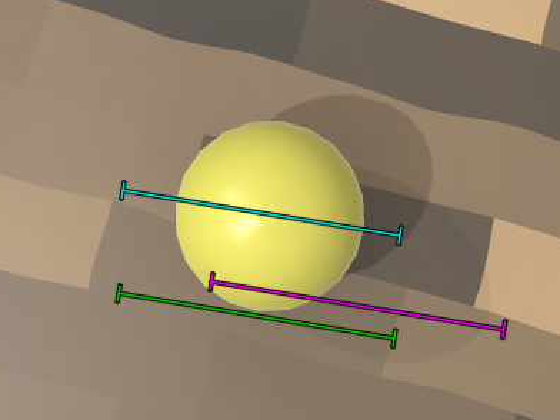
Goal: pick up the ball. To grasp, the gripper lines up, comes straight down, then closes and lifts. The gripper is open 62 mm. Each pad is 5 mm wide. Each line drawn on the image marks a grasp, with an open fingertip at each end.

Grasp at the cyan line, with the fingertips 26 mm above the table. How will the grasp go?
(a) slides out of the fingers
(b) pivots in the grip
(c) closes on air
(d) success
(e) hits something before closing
d
